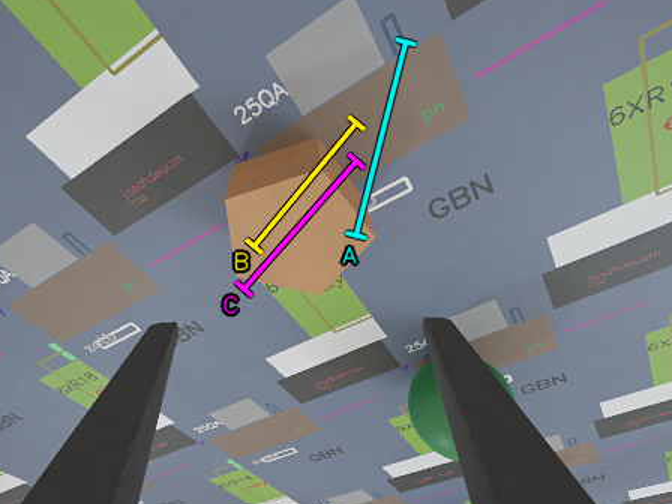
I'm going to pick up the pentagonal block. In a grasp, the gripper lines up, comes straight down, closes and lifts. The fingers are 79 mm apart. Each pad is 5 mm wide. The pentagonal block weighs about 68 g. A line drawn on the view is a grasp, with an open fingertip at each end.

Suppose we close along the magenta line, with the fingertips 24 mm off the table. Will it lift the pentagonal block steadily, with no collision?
Yes
